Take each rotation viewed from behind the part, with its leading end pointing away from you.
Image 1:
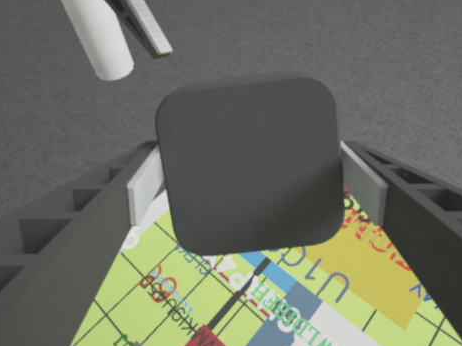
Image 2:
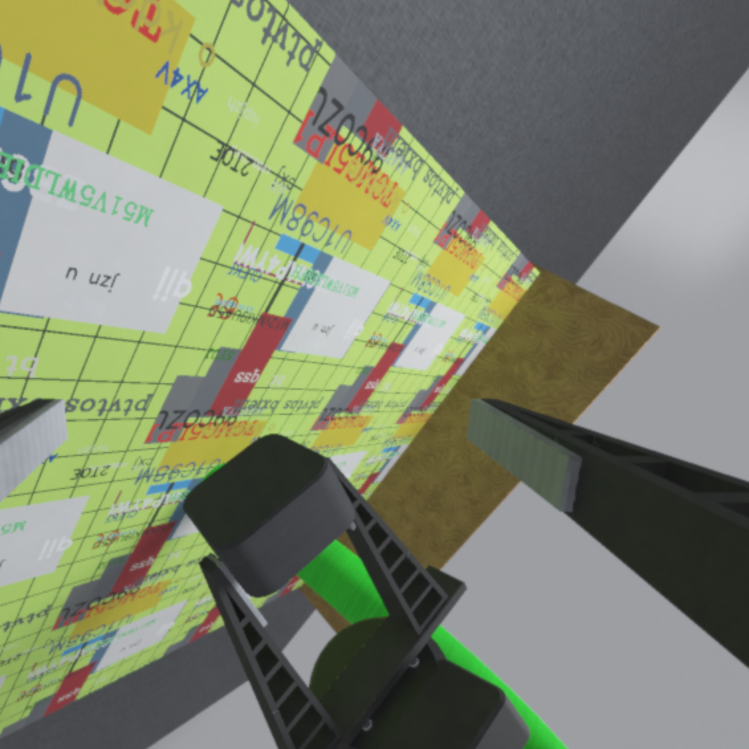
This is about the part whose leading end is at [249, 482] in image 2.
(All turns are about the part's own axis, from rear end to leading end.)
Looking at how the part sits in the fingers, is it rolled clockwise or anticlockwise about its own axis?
anticlockwise
